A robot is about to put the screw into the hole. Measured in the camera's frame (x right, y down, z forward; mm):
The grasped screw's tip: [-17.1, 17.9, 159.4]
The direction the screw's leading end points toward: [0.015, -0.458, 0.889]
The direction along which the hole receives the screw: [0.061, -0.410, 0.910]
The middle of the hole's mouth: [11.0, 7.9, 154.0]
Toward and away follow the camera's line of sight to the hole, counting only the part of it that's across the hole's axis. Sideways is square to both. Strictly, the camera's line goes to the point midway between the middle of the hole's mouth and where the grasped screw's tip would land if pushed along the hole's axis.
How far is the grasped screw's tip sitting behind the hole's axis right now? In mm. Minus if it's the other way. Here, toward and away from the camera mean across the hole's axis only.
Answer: 15
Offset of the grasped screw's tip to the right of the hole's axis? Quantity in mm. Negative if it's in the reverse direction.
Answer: -26
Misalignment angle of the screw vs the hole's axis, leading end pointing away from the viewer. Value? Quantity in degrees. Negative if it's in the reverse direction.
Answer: -3
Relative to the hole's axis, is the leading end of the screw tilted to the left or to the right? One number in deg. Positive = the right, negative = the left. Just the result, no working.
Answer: -3
